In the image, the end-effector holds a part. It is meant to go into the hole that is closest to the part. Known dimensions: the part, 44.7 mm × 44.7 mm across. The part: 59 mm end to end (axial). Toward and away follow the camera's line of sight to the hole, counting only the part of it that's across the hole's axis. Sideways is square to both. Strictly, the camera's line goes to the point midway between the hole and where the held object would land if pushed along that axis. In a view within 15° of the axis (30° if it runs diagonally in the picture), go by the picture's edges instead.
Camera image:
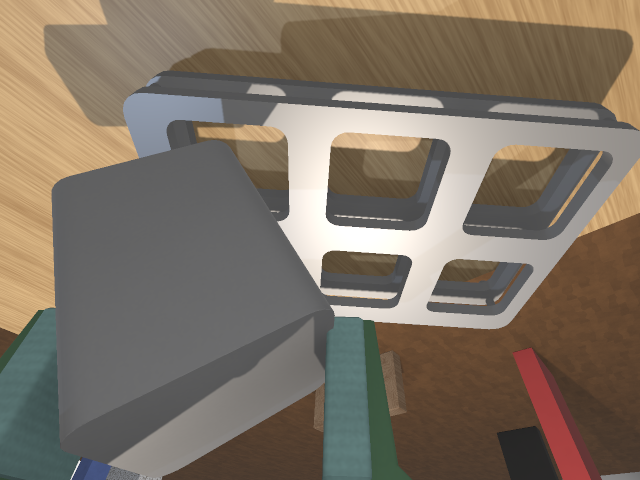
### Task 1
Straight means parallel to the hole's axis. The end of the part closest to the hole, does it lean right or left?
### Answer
It leans left.
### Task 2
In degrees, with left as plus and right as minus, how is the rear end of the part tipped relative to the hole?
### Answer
-30°
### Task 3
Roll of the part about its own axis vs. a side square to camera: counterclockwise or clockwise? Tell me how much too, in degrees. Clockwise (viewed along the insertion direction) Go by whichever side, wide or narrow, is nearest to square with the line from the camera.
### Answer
Counterclockwise, 4°
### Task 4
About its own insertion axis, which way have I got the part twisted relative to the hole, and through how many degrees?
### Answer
Counterclockwise, through 3 degrees.
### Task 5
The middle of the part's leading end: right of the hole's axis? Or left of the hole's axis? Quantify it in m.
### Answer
Left, 0.0118 m
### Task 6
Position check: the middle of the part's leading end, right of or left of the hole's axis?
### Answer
Left
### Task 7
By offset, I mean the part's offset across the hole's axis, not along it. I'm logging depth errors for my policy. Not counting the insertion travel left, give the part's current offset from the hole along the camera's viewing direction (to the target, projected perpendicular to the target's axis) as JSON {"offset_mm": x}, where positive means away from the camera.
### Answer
{"offset_mm": -5.3}
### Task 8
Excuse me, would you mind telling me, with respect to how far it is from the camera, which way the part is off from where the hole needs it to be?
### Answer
Too near the camera
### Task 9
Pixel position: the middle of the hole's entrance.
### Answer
x=233, y=176
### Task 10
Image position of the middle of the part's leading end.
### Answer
x=171, y=218
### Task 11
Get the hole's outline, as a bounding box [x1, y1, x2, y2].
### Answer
[162, 118, 289, 222]
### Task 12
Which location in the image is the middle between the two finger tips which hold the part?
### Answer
x=216, y=337
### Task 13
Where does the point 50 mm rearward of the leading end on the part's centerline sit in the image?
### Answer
x=222, y=363
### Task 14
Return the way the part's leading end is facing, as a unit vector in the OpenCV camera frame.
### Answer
[-0.49, -0.66, 0.57]
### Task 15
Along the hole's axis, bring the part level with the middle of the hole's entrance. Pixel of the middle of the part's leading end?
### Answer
x=210, y=152
